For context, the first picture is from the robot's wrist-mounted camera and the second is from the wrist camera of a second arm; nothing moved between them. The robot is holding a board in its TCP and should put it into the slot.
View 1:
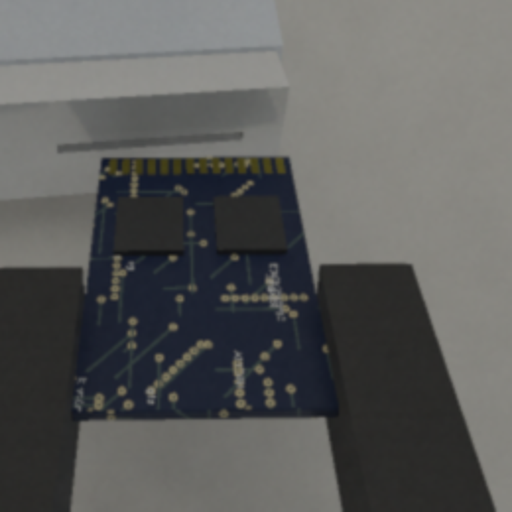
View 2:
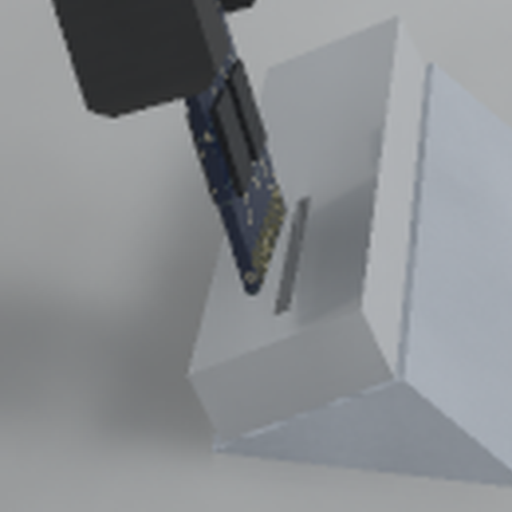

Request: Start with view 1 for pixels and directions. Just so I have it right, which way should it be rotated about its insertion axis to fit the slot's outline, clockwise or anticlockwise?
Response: Clockwise

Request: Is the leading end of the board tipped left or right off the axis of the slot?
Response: Right

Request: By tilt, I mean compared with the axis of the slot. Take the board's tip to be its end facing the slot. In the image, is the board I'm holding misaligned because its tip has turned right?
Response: Yes

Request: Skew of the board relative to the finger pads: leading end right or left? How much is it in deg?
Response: 0°

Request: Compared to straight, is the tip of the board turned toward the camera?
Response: No

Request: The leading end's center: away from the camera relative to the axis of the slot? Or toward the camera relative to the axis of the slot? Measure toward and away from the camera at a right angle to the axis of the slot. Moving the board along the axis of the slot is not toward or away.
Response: Away

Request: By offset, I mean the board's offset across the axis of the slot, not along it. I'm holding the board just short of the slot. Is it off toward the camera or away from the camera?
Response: It's off away from the camera.

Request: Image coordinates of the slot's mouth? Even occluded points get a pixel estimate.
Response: [151, 142]

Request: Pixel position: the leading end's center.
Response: [195, 160]

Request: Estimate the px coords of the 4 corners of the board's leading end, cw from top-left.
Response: [101, 157], [289, 155], [288, 163], [101, 165]

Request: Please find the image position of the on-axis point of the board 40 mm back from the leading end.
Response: [204, 398]

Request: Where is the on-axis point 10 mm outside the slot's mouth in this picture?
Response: [159, 191]

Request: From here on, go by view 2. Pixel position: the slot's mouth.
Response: [293, 252]

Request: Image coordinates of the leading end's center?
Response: [268, 253]

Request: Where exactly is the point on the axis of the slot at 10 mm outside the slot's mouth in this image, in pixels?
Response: [256, 178]

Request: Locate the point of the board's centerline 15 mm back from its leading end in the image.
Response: [228, 128]

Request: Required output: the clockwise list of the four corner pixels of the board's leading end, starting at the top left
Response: [274, 216], [287, 213], [260, 293], [246, 297]

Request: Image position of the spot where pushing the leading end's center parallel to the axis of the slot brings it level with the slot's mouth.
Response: [282, 280]

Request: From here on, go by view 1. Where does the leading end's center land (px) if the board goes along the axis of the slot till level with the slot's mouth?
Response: [191, 143]

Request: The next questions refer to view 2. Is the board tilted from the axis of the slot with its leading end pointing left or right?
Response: Left

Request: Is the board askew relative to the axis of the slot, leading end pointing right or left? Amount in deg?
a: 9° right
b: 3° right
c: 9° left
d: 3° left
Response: c
